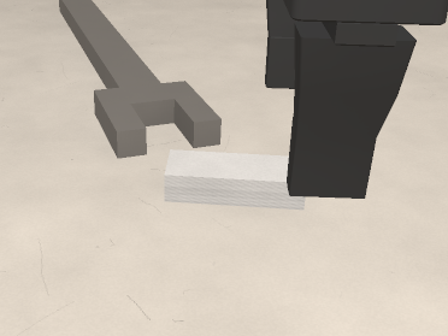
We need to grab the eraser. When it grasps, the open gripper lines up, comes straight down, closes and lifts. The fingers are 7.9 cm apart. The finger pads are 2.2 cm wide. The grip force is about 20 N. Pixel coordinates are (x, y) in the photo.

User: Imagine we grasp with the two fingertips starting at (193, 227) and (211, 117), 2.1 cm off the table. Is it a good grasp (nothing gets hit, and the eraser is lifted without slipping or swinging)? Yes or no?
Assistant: No
